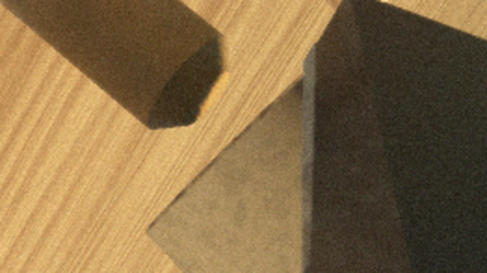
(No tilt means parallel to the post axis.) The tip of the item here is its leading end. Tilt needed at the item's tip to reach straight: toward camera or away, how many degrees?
Away, 10°
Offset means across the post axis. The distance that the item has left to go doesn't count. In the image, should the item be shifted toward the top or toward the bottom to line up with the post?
Toward the top
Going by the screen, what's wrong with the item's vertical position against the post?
It's low
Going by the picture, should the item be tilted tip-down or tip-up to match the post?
tip-down
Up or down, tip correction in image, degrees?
Down 6°
